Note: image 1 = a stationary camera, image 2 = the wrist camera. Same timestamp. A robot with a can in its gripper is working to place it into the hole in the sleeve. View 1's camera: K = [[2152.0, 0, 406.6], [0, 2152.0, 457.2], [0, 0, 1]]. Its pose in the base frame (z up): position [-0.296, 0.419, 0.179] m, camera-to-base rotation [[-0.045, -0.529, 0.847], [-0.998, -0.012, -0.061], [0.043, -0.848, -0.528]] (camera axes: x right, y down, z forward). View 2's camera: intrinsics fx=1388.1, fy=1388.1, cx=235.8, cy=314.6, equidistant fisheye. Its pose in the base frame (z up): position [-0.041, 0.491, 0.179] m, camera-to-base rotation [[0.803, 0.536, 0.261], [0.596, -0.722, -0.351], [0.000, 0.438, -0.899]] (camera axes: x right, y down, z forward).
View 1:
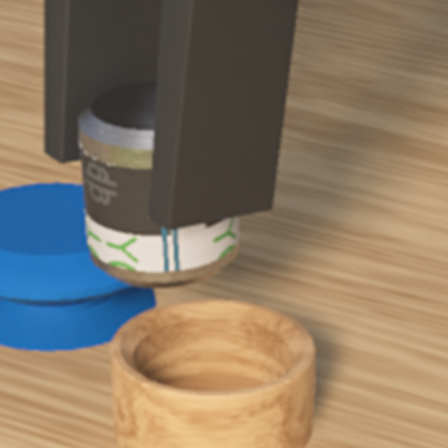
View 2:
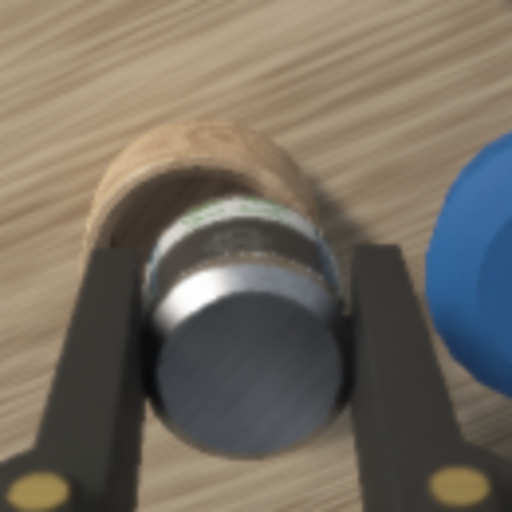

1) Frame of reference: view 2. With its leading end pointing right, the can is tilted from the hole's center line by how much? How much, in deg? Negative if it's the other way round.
-2
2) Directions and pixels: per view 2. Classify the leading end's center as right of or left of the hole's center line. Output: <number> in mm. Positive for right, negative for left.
5
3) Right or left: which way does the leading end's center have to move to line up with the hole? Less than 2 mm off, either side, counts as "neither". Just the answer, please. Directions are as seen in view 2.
left
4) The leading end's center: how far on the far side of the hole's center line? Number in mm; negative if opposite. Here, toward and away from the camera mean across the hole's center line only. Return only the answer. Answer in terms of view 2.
-5
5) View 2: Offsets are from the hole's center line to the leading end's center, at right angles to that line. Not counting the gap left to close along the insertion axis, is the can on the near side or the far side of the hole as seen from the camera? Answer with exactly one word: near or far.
near
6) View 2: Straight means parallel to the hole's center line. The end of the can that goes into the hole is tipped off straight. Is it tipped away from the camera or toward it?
away
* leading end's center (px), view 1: (165, 260)
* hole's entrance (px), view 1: (212, 345)
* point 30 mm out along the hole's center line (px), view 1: (212, 169)
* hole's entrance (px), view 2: (202, 270)
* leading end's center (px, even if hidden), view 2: (241, 279)
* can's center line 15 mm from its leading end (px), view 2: (246, 332)
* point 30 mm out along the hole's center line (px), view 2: (196, 381)
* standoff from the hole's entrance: 14 mm
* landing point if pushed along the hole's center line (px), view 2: (241, 233)
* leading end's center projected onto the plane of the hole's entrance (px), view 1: (166, 341)
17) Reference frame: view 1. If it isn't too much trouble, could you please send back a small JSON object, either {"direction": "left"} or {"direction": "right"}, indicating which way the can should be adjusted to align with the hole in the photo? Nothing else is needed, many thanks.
{"direction": "right"}
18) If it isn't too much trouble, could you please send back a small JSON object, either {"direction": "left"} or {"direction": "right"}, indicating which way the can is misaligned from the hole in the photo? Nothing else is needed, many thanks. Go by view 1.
{"direction": "left"}
